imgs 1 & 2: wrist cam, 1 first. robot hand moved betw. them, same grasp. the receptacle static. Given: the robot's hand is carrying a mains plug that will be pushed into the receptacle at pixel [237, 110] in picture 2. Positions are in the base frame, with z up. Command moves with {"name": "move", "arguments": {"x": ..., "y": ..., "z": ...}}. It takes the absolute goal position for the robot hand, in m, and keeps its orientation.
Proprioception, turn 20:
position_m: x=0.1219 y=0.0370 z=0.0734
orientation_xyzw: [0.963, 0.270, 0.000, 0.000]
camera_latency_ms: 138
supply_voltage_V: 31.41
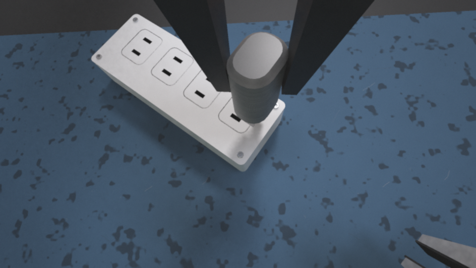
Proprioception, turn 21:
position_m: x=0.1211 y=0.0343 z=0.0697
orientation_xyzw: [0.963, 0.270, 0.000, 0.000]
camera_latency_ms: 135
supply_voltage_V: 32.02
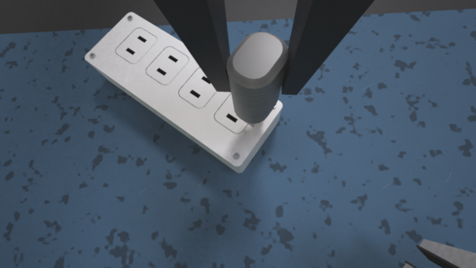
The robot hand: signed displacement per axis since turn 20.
x=-0.0008 y=-0.0027 z=-0.0037
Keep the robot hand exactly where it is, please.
{"name": "move", "arguments": {"x": 0.1211, "y": 0.0343, "z": 0.0697}}
